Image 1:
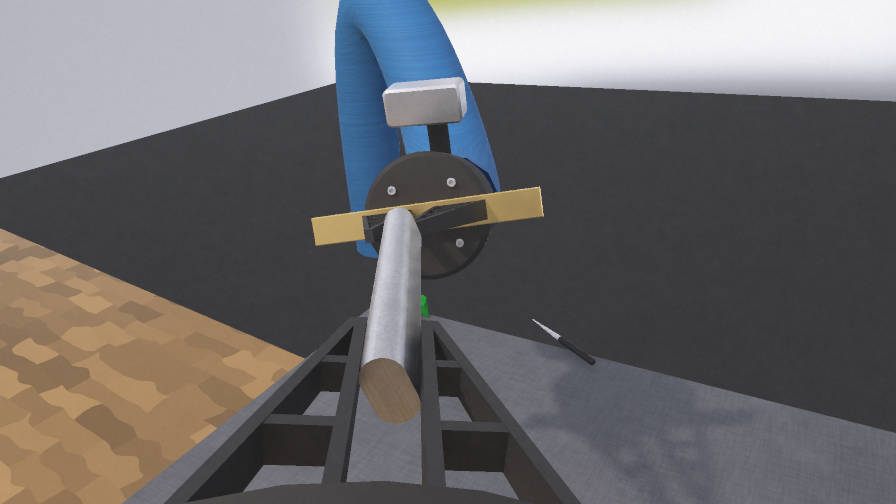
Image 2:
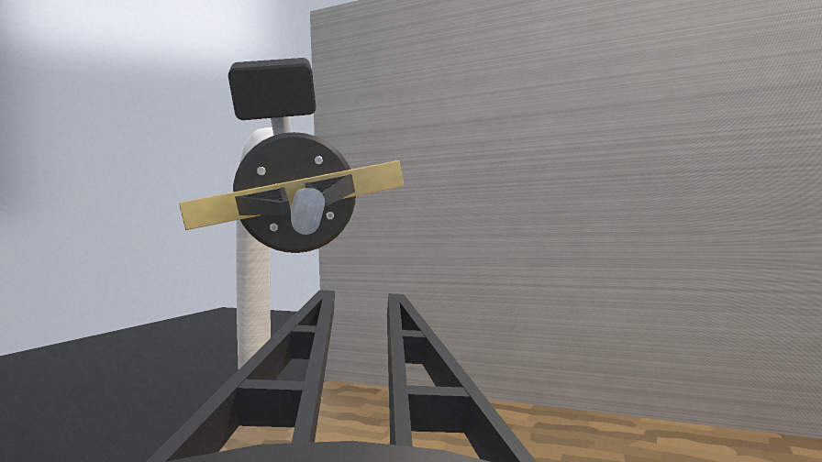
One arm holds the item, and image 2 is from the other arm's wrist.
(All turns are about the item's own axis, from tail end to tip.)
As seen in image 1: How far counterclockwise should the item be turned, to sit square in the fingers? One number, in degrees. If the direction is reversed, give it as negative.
-27
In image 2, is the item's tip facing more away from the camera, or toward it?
toward
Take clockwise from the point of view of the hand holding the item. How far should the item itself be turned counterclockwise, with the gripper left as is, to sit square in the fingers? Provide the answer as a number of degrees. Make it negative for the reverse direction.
-27
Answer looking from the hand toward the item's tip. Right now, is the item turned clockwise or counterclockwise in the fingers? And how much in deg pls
counterclockwise, 27°
